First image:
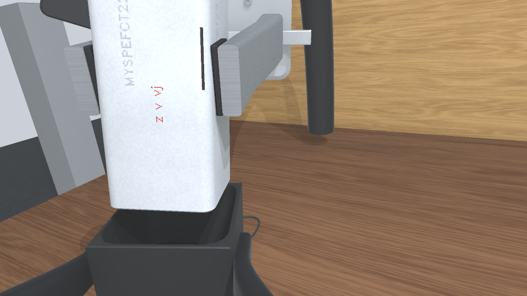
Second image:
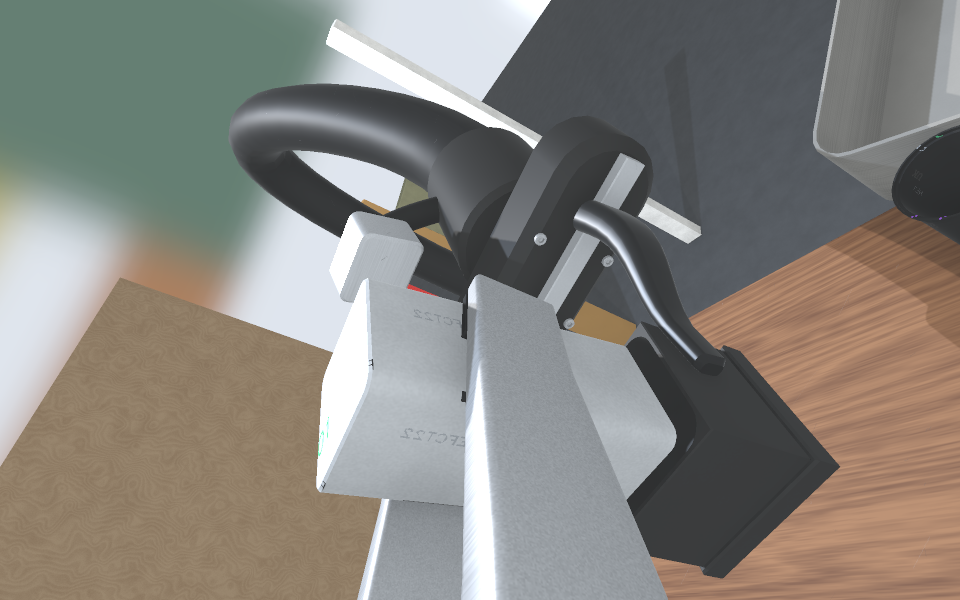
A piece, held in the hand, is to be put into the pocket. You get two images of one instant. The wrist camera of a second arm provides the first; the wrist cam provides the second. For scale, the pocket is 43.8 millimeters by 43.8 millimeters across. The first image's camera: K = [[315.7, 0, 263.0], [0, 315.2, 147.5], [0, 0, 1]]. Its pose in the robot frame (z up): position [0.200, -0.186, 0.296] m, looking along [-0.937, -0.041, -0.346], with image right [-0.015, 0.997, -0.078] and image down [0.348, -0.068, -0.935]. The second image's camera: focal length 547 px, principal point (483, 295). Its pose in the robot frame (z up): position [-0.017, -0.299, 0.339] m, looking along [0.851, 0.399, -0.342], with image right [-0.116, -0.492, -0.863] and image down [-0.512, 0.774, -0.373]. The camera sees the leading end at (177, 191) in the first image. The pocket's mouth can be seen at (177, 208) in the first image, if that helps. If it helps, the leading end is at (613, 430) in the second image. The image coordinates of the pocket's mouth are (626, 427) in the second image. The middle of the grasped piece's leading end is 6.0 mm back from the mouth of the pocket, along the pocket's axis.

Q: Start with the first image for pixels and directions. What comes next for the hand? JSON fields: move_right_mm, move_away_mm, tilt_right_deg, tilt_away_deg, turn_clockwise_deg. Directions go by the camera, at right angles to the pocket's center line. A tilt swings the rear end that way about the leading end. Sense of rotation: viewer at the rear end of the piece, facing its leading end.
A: {"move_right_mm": -0.7, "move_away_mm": -3.3, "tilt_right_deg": -3, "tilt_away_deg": -5, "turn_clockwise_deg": -3}
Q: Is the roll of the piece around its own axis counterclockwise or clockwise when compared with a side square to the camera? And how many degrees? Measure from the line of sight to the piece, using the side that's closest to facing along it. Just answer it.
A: clockwise, 20.0°
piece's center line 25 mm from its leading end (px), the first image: (173, 128)
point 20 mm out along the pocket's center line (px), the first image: (172, 161)
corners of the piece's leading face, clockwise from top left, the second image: (623, 343), (680, 439), (603, 524), (563, 423)
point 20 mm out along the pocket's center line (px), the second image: (567, 410)
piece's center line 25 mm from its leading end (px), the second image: (538, 416)
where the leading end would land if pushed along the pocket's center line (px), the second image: (630, 435)
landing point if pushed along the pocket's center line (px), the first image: (178, 204)
